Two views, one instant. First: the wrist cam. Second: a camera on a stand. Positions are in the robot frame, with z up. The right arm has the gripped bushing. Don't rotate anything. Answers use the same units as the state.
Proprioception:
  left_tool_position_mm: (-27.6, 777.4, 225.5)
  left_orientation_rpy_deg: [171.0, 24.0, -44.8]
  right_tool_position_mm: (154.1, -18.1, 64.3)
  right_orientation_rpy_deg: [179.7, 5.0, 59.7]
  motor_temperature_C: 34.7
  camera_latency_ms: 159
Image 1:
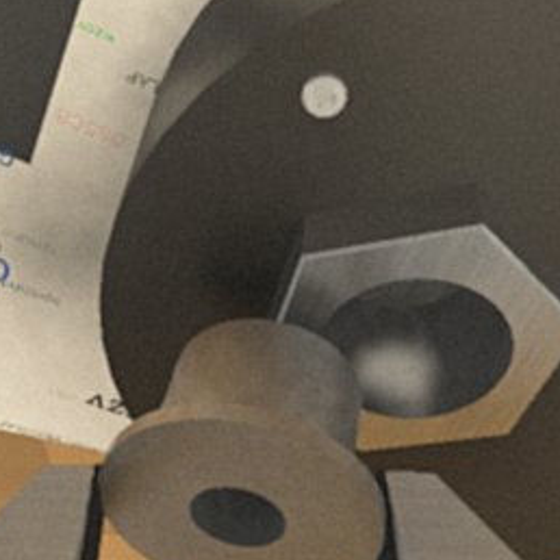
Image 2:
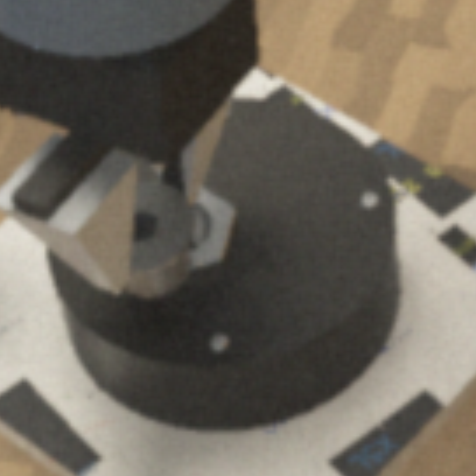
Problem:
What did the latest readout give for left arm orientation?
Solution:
[171.0, 24.0, -44.8]

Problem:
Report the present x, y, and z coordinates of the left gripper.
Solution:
(-27.6, 777.4, 225.5)
